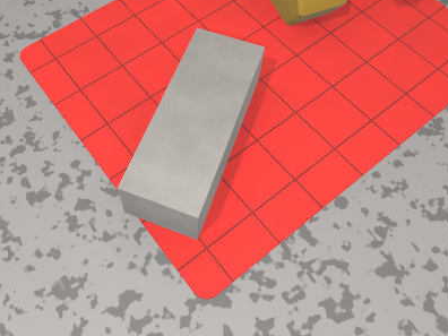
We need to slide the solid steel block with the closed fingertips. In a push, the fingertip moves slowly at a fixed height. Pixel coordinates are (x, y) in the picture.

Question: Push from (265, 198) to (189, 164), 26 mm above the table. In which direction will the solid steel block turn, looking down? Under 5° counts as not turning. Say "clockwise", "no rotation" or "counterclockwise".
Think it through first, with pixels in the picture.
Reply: In the picture, it goes mostly left.
The center of mass is at (197, 126).
The push's line passes below the center of mass.
Pushing left, below the center of mass, turns it clockwise.
Answer: clockwise
